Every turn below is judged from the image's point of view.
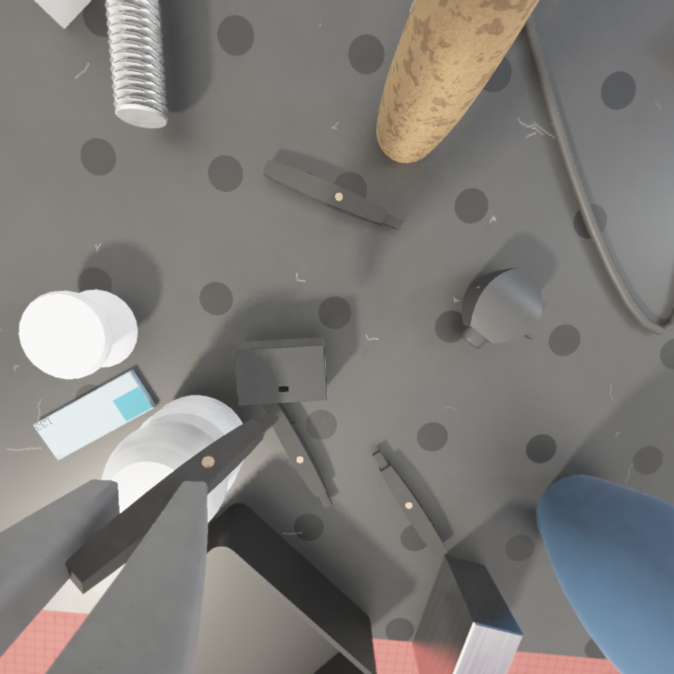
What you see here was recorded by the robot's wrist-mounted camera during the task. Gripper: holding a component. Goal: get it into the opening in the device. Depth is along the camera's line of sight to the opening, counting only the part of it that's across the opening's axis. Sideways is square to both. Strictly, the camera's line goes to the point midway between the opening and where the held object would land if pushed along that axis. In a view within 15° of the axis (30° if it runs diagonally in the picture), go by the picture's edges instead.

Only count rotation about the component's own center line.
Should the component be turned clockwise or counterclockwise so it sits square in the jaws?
Counterclockwise
